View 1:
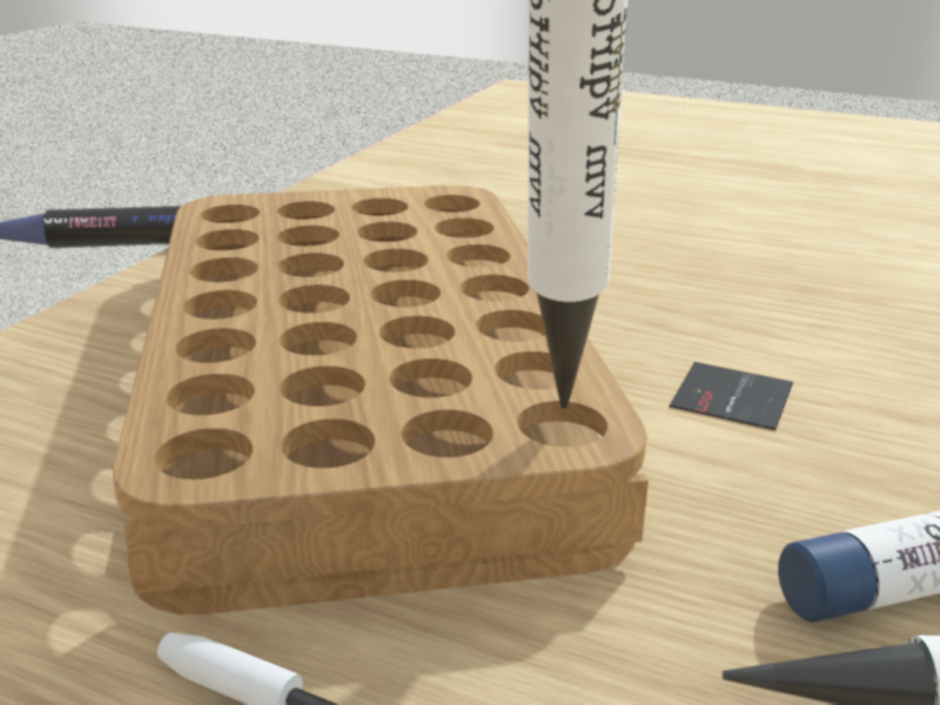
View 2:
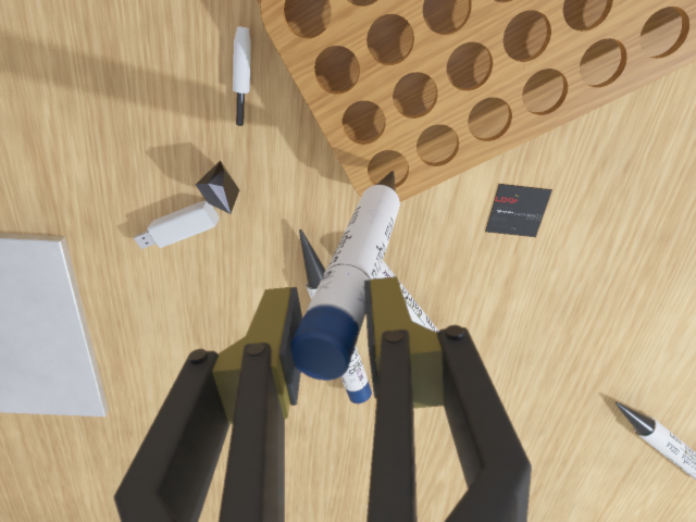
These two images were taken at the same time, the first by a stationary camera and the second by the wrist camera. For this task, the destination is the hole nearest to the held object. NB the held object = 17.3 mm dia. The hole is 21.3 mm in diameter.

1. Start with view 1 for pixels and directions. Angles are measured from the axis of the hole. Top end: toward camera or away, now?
toward
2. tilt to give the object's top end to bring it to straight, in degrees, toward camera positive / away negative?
-13°
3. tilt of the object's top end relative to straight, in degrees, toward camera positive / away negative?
+13°
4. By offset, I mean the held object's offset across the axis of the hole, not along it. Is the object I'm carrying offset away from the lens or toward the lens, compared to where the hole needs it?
It's offset away from the lens.
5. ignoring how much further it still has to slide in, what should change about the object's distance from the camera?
make it closer
